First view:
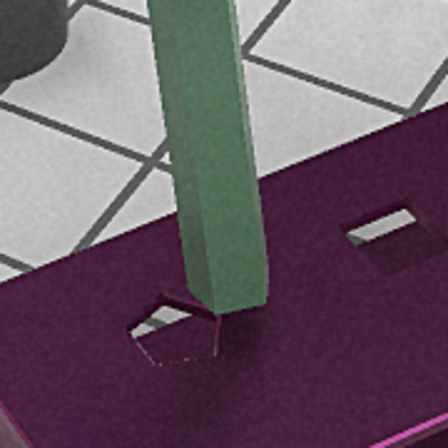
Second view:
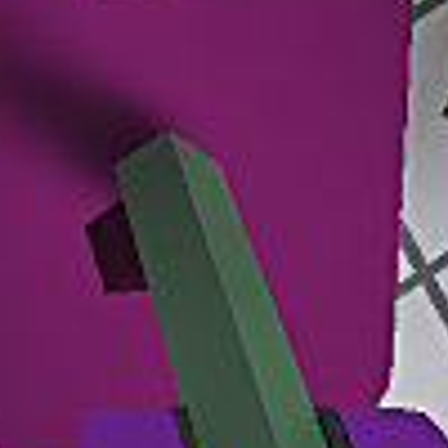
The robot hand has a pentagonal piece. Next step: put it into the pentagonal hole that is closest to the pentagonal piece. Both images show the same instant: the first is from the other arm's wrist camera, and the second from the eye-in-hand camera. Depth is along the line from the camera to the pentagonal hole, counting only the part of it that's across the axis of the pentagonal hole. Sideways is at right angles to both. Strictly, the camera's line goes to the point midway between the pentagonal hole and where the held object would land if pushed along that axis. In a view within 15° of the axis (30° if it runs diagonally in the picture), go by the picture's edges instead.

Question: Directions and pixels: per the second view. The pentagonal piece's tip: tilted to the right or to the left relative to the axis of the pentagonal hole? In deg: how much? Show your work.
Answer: Tip at (166, 181)
30 mm back along its center line: (222, 350)
If it were straight, that would be at (307, 337)
The difference has a component of 73.4 px to the left
At about 13.53 px/mm, that's 73.4 / 13.53 = 5.4 mm
Its tail end leans asin(5.4 / 30) = 10° that way, so its tip points to the right
Answer: 10 degrees right
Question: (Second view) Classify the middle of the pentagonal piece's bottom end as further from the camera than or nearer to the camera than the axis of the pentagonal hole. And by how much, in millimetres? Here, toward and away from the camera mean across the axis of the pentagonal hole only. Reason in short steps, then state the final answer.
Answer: The second view: tip at (166, 181), pentagonal hole at (144, 240)
The first view: tip at (232, 289), pentagonal hole at (175, 329)
Let g be the gap along the axis, d the offset away from the second view's camera, and s the offset to the right in the second view
s ≈ 4.8 mm
In the second view it looks -2.5 mm out along the axis: 0.52 g + 0.86 d - 0.02 s = -2.5
In the first view it looks 4.6 mm out along the axis: 0.68 g - 0.7 d - 0.23 s = 4.6
Solving: g = 3.4 mm, d = -4.8 mm
Answer: 4.8 mm nearer
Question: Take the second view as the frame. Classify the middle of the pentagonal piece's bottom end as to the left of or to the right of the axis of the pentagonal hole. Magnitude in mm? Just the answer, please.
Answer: 4.8 mm right
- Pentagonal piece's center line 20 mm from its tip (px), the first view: (211, 137)
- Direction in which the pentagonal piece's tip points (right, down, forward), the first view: [0.21, 0.84, 0.50]
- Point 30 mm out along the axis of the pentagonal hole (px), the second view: (278, 400)
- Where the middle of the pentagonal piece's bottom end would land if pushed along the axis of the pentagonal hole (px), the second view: (152, 167)
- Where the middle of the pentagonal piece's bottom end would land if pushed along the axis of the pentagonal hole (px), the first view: (231, 310)
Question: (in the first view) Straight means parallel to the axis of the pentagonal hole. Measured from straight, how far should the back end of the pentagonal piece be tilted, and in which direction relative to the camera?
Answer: 10°, toward the camera
